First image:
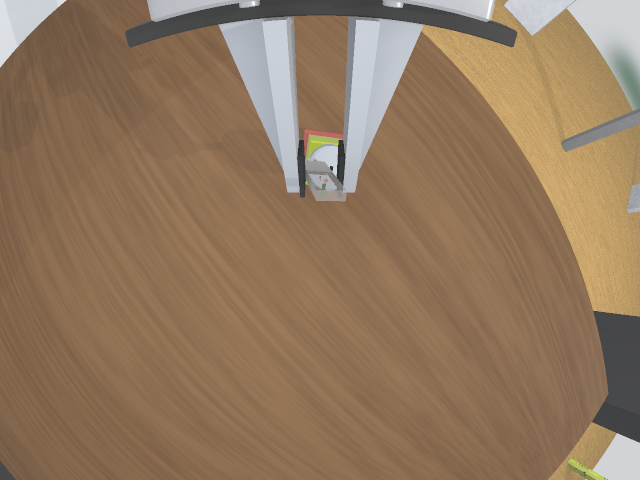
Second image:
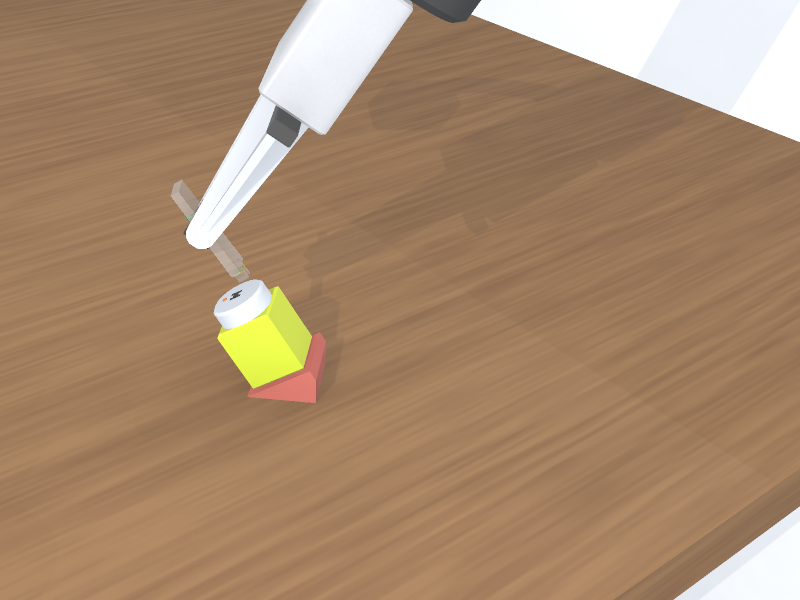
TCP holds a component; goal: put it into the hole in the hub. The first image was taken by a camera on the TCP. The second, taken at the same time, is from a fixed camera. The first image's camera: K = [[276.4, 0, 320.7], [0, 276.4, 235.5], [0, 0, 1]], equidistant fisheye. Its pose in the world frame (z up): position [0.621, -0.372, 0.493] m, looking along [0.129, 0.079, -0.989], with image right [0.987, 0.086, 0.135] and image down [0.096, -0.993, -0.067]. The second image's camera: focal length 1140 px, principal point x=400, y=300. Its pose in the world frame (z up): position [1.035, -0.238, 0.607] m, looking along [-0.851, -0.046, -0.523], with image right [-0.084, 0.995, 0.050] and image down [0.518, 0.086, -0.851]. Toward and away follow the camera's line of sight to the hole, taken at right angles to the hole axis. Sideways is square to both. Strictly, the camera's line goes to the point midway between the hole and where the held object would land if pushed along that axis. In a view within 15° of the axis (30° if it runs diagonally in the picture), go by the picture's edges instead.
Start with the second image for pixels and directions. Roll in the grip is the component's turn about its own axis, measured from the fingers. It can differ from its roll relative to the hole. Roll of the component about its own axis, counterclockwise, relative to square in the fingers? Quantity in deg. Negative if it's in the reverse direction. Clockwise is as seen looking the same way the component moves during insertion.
-4

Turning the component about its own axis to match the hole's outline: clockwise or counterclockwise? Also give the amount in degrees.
4° clockwise

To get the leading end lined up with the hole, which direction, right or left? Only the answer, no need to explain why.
left

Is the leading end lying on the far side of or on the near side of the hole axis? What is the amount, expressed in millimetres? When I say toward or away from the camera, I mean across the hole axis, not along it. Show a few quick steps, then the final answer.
The second image: leading end at x=244, y=277, hole at x=235, y=295
The first image: leading end at x=311, y=162, hole at x=327, y=170
Let g be the gap along the axis, d the offset away from the second image's camera, and s the offset to the right in the second image
s ≈ 7.1 mm
In the second image it looks 4.1 mm out along the axis: 0.94 g + 0.35 d = 4.1
In the first image it looks -6.3 mm across the axis (right is positive): -1.0 d + 0.04 s = -6.3
Solving: g = 1.9 mm, d = 6.6 mm
Final answer: 6.6 mm to the far side

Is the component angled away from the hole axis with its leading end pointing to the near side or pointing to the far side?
far side

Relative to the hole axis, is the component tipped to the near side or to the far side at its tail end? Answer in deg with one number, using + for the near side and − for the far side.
5
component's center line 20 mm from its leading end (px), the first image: x=317, y=173
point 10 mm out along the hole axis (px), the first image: x=329, y=175
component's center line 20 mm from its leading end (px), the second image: x=217, y=242
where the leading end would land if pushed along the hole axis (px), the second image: x=247, y=280
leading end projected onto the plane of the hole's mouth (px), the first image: x=310, y=162
